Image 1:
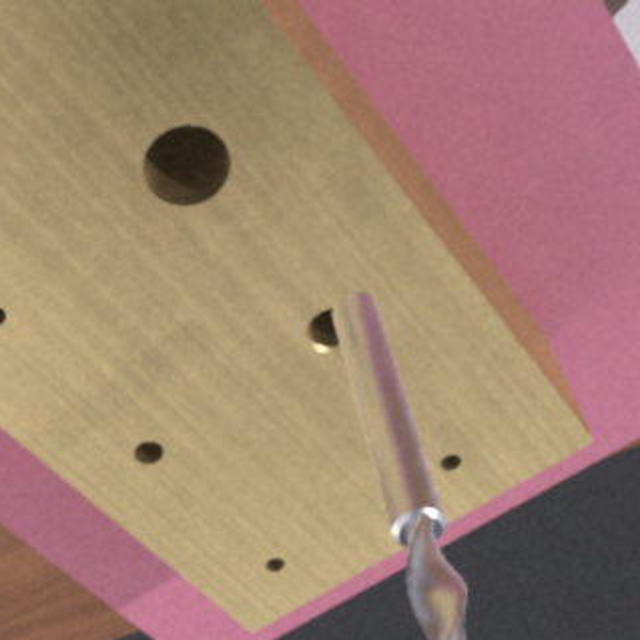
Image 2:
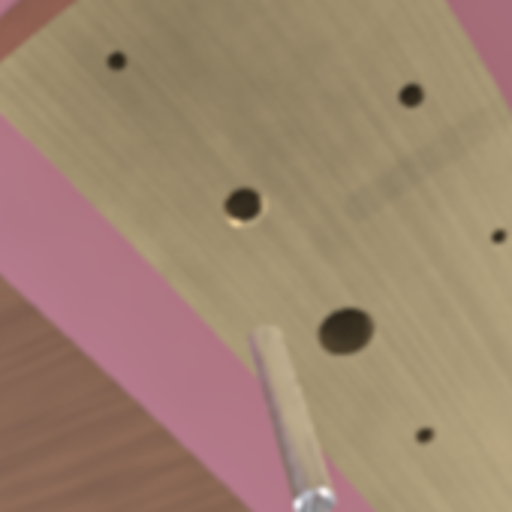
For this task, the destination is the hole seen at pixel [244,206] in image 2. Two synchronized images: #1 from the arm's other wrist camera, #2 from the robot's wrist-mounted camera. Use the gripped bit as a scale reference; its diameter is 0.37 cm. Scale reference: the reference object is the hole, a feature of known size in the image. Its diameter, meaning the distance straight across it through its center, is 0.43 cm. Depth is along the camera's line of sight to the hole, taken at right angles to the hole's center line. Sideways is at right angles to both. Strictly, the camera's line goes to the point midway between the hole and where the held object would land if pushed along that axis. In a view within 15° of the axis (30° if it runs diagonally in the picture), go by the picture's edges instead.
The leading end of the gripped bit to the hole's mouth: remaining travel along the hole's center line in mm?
11 mm
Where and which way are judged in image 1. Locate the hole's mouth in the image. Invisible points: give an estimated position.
(332, 330)
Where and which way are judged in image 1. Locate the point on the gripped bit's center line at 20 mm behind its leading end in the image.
(402, 473)
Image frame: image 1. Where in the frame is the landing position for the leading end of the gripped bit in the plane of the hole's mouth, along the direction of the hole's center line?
(332, 236)
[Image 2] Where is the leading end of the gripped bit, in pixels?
(264, 336)
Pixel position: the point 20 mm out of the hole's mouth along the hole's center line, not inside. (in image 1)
(372, 475)
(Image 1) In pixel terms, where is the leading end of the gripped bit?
(354, 308)
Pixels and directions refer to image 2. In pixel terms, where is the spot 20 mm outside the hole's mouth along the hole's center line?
(281, 306)
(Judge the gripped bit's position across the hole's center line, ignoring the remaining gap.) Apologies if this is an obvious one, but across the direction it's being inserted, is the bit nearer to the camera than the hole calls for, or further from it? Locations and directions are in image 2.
further
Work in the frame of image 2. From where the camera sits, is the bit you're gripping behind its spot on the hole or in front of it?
Behind
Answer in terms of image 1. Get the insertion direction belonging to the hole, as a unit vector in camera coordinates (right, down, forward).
[-0.05, -0.73, 0.68]
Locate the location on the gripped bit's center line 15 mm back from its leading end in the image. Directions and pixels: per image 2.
(292, 427)
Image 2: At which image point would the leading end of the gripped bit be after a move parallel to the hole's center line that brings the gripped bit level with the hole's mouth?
(247, 283)
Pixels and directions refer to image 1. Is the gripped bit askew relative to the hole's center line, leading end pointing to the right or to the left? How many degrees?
0°
